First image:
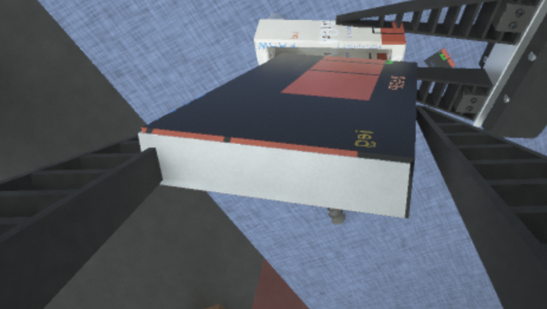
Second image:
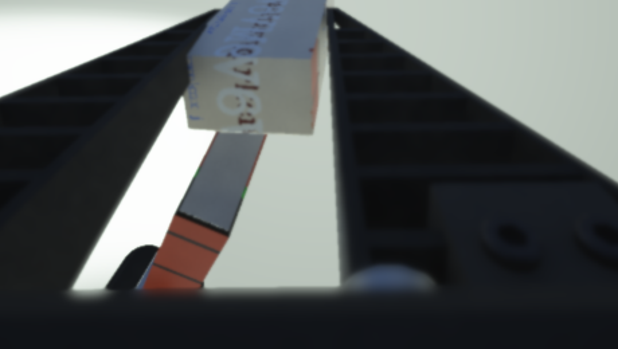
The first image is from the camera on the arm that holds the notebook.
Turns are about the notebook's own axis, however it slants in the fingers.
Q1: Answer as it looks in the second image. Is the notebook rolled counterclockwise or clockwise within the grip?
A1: counterclockwise

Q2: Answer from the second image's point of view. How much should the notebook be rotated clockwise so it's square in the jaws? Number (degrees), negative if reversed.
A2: 3.5

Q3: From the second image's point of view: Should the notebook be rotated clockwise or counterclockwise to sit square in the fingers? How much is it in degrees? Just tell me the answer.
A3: clockwise, 3.5 deg
